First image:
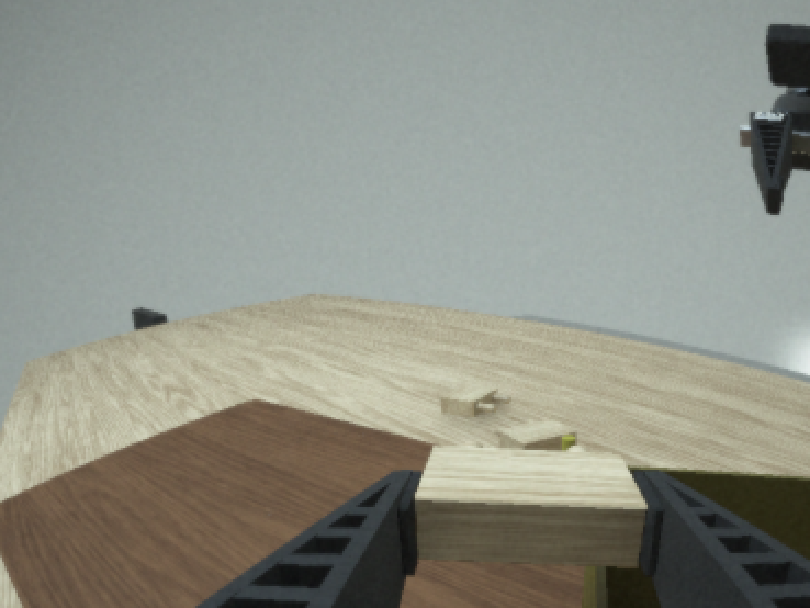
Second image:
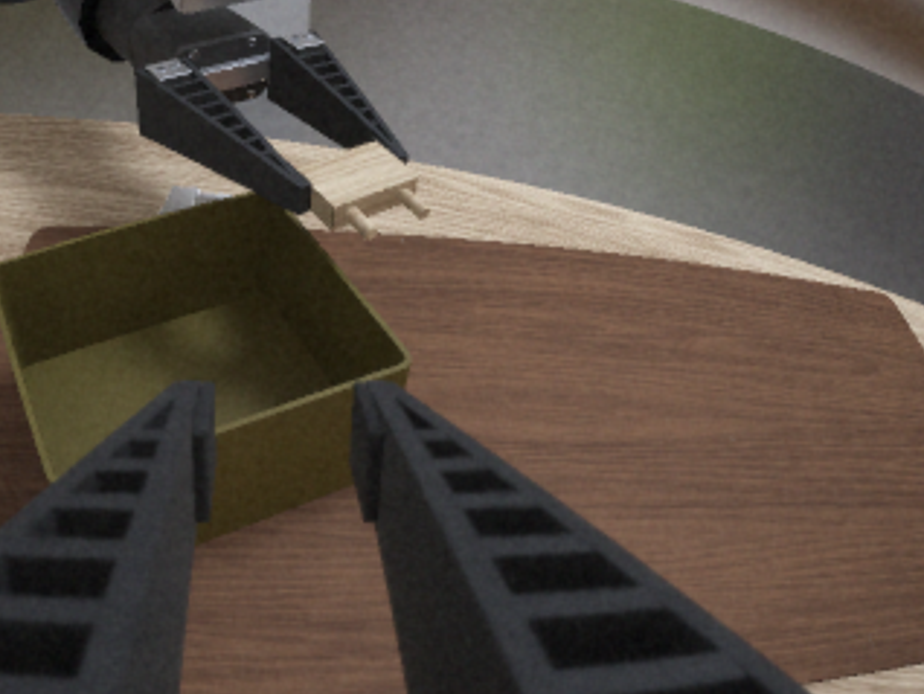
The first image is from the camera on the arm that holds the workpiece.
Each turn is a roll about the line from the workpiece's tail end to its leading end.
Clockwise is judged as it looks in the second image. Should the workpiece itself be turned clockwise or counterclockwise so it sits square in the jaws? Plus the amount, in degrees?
Clockwise, 3°
